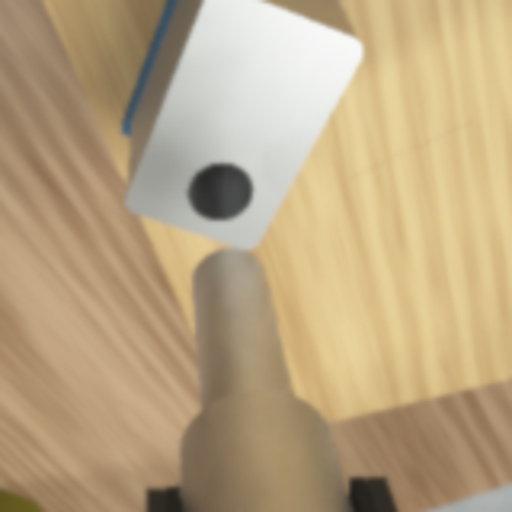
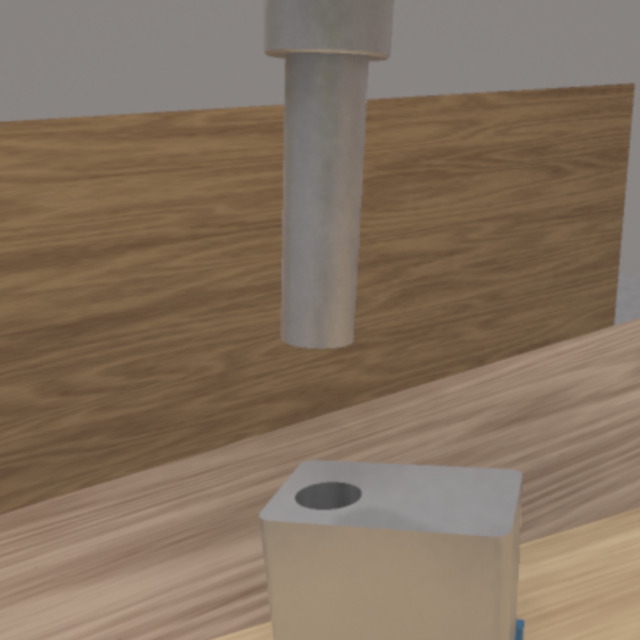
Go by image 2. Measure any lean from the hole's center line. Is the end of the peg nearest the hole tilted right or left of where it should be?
left
